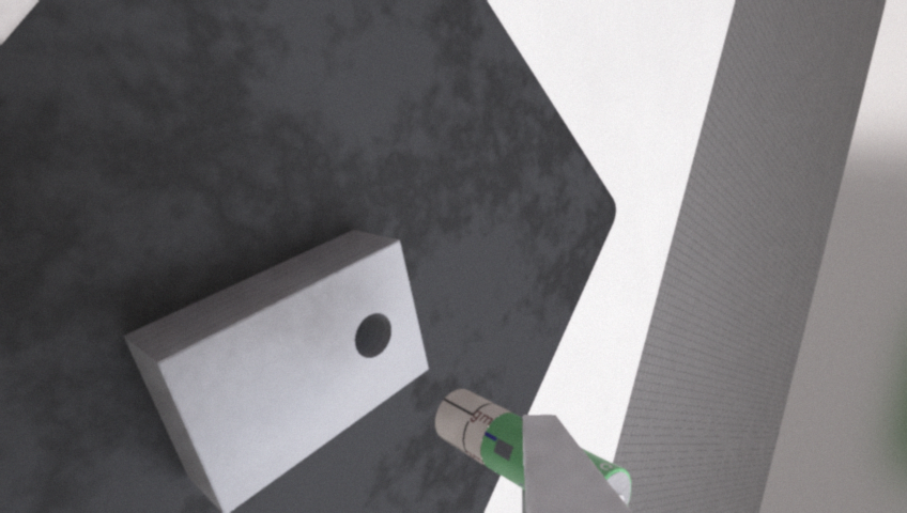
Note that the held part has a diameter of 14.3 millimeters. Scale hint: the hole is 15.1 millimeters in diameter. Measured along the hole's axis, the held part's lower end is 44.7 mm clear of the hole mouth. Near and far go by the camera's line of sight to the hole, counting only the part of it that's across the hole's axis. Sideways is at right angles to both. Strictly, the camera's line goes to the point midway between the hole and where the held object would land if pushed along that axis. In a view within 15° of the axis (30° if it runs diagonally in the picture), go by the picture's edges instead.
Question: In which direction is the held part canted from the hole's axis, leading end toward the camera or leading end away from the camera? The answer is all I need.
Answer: away

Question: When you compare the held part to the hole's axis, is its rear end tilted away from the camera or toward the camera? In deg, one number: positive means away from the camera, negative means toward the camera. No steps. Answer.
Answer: -5.4

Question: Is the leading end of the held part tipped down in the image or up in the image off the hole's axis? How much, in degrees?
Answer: up, 2.2°

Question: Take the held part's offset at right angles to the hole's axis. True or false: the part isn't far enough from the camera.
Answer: True

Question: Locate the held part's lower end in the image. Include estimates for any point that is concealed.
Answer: (455, 414)

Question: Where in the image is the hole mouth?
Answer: (373, 335)

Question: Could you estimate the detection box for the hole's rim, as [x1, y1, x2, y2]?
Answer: [354, 313, 391, 357]

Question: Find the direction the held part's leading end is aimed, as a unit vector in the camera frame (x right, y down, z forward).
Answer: [-0.64, -0.15, 0.76]

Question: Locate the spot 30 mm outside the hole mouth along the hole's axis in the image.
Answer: (437, 361)

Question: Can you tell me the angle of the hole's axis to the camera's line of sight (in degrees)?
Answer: 41.7°

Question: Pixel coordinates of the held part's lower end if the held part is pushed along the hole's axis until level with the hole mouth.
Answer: (356, 366)
